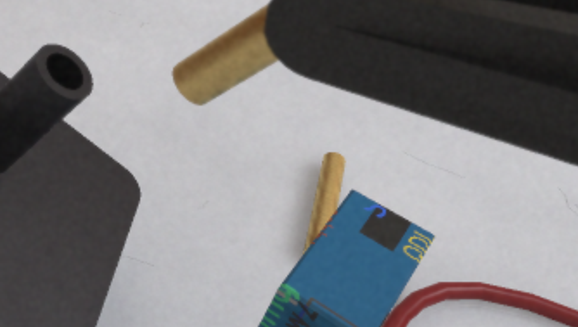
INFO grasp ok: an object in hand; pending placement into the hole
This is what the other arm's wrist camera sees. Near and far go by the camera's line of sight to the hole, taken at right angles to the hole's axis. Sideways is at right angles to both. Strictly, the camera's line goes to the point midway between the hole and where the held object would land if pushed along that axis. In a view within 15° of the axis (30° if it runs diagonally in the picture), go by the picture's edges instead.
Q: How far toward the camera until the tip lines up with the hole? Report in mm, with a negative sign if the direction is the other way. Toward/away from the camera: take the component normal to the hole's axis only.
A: -12
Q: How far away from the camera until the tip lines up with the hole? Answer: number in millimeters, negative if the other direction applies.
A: 12
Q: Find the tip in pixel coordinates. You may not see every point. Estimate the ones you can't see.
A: (191, 83)
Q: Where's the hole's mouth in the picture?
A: (64, 71)
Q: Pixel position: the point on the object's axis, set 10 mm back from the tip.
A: (243, 50)
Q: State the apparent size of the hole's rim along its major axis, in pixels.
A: 45
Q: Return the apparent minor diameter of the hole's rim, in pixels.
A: 27
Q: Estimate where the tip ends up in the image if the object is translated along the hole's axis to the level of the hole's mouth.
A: (91, 165)
